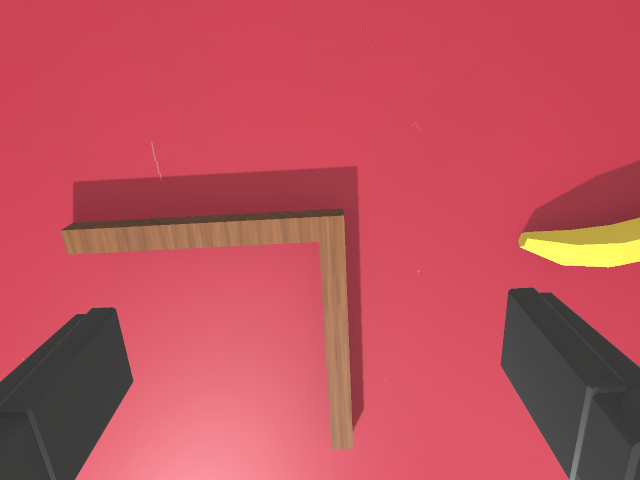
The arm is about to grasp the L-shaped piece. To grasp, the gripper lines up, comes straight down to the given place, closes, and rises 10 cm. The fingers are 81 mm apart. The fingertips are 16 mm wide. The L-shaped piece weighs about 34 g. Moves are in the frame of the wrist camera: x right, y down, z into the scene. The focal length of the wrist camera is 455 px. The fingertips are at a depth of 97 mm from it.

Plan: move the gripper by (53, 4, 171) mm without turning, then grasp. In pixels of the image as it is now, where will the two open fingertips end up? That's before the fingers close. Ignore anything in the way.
(339, 285) and (477, 278)

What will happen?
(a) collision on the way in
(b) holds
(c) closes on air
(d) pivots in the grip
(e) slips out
a

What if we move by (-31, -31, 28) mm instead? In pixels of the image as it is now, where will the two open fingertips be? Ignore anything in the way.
(57, 211) and (350, 196)

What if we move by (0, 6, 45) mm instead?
(187, 332) and (445, 320)

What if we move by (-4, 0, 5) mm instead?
(118, 340) and (476, 324)

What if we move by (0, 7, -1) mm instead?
(123, 380) and (505, 364)
